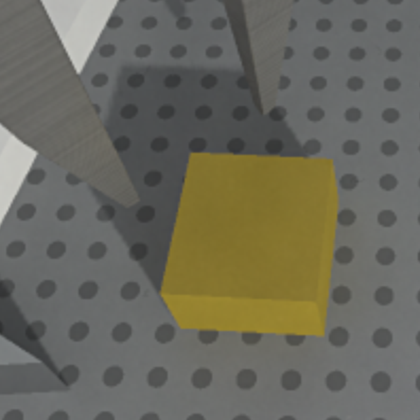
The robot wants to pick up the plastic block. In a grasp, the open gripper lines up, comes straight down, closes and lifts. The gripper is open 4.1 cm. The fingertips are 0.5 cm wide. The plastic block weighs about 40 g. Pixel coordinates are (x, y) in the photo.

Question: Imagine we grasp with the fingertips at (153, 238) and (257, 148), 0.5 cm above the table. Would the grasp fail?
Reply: Yes
